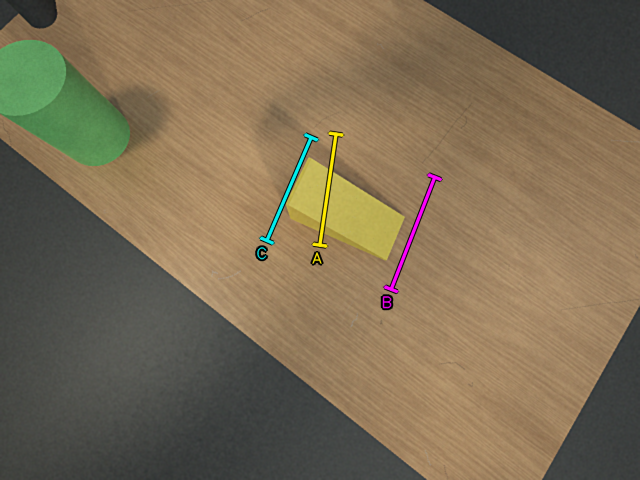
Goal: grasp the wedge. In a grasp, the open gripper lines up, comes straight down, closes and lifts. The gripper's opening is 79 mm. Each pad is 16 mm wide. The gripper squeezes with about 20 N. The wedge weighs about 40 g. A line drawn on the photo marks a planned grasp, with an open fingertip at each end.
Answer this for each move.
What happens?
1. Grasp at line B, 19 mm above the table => The fingers miss it, and close on air.
